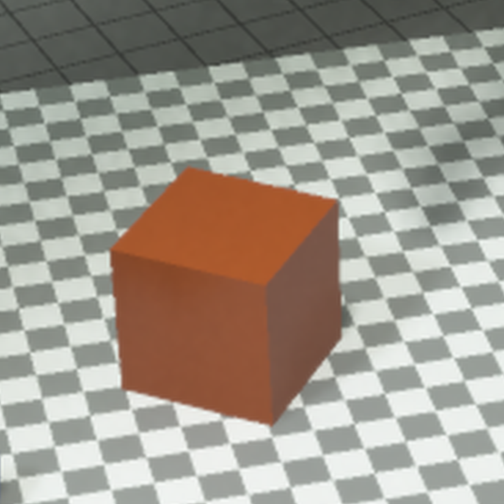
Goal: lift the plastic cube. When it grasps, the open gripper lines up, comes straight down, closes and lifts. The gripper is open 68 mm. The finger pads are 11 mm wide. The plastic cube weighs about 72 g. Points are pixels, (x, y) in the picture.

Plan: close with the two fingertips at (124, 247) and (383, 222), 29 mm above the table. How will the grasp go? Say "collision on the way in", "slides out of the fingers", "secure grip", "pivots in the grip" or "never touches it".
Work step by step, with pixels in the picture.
Way in: clear.
The fingers overlap it by 14 mm from their tips.
They meet a corner or a slope.
That's too steep for friction to hold.
Answer: slides out of the fingers
